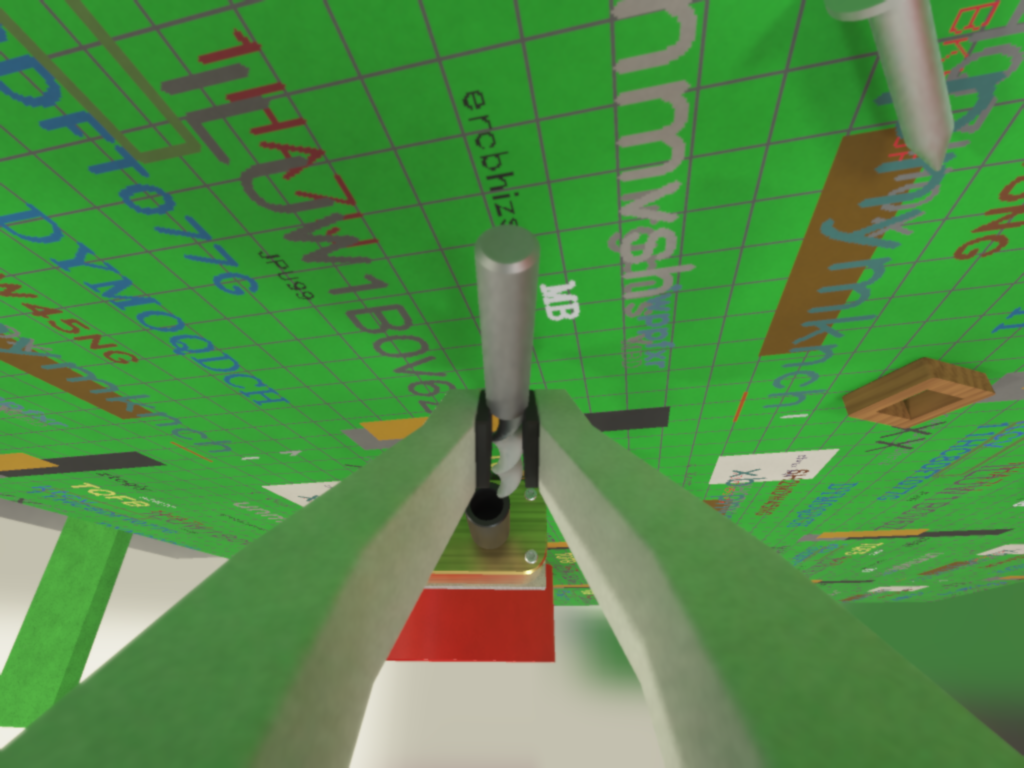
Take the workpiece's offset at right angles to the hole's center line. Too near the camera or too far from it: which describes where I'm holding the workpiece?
Too far from it.
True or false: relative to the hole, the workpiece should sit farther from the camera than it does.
False
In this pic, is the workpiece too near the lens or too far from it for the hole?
Too far
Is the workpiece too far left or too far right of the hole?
right
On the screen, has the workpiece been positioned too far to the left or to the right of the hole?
It has been positioned too far to the right.
